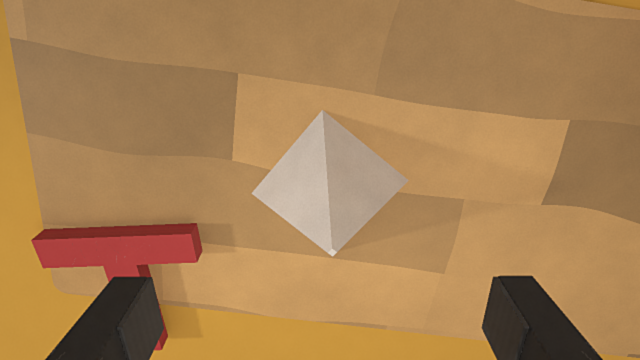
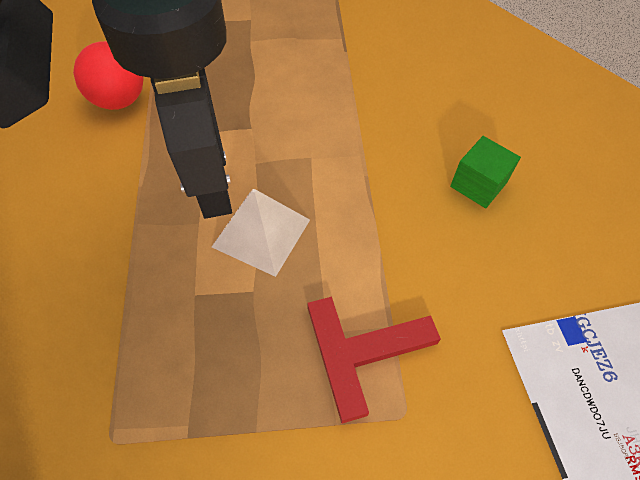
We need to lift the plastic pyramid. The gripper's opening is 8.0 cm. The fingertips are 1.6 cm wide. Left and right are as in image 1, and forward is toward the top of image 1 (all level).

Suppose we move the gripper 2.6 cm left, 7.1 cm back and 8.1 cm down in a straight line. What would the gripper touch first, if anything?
Nothing
